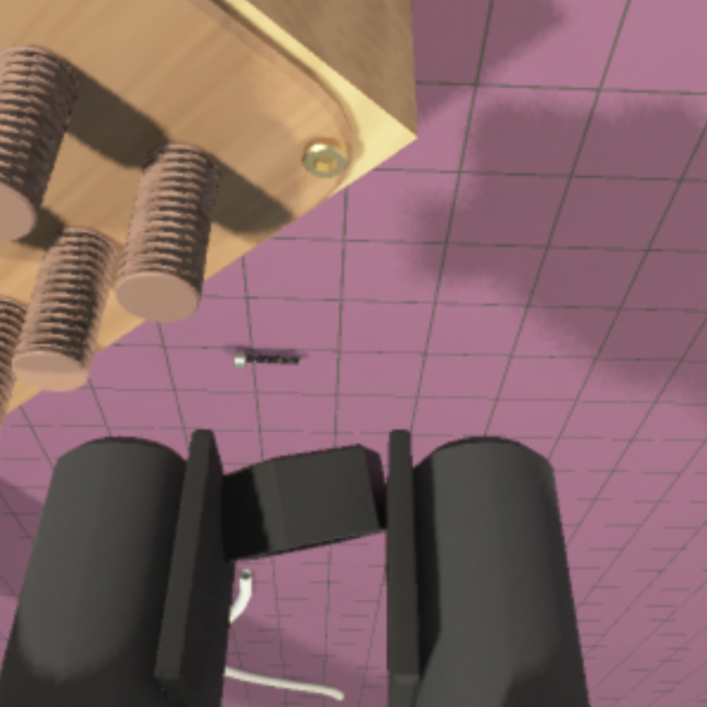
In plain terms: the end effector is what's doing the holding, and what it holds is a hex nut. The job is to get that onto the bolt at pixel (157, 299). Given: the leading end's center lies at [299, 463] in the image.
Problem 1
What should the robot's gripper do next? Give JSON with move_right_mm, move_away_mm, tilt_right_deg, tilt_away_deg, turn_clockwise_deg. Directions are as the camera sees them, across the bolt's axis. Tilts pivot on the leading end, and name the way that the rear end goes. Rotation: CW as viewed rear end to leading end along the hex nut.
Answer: {"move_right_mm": -14.1, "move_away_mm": -2.3, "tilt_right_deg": -14, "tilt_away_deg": -17, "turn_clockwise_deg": 0}
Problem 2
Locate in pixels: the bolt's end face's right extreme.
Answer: [199, 304]
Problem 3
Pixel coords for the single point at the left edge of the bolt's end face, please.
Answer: [114, 295]
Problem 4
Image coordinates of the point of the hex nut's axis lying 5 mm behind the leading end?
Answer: [309, 523]
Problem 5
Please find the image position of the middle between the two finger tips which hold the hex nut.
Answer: [307, 482]
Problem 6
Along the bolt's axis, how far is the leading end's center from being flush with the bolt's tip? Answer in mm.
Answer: 13.7 mm
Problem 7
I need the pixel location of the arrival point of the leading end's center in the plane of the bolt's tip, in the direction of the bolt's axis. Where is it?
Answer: [306, 329]
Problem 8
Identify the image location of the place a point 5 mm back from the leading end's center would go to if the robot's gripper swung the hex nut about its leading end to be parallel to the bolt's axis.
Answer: [296, 520]
